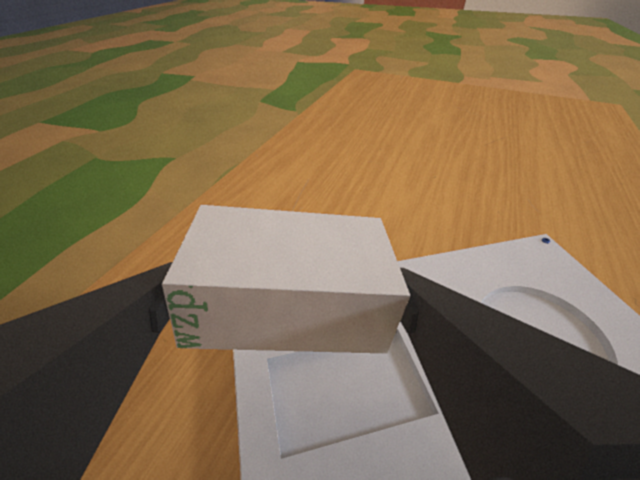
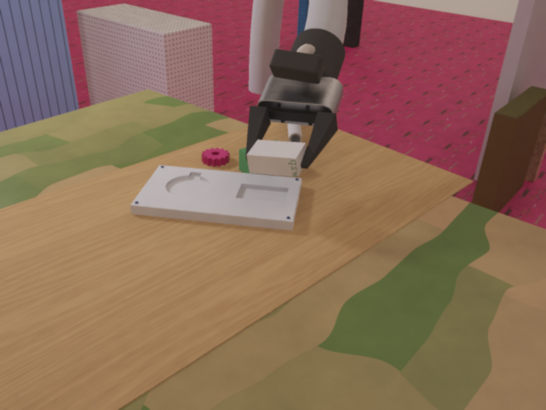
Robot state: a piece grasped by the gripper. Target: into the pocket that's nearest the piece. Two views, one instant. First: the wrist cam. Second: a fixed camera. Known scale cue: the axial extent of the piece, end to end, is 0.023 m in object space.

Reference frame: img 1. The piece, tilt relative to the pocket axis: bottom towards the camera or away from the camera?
towards
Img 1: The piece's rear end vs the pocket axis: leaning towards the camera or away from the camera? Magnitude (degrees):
away, 7 degrees
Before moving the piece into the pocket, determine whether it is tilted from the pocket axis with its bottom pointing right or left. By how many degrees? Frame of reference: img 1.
left, 6 degrees
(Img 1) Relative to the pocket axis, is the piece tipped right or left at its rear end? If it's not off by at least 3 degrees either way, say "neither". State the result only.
right
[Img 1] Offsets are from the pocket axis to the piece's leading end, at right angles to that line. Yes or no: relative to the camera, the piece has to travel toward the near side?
Yes
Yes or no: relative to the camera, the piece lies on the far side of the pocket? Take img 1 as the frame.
Yes
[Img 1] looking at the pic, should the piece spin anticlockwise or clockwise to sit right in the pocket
anticlockwise
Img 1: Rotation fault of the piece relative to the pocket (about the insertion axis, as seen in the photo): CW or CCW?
CW
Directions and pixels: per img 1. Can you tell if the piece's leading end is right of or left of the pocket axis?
left
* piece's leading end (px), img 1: (287, 303)
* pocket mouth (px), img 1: (347, 384)
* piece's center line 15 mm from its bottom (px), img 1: (290, 266)
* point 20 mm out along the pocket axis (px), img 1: (352, 358)
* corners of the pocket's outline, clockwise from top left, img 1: (266, 358), (398, 328), (439, 413), (280, 458)
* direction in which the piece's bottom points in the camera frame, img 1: [-0.12, 0.80, 0.58]
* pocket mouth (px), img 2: (262, 192)
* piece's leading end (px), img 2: (278, 167)
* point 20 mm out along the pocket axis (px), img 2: (262, 177)
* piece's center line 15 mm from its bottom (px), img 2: (276, 155)
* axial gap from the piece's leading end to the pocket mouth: 41 mm
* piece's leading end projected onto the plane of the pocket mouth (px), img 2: (277, 199)
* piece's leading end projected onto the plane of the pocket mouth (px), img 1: (293, 365)
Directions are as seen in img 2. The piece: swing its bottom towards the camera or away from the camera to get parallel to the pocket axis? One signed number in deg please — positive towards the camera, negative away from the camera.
4
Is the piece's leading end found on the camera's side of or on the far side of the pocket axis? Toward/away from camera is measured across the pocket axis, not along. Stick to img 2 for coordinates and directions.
camera's side
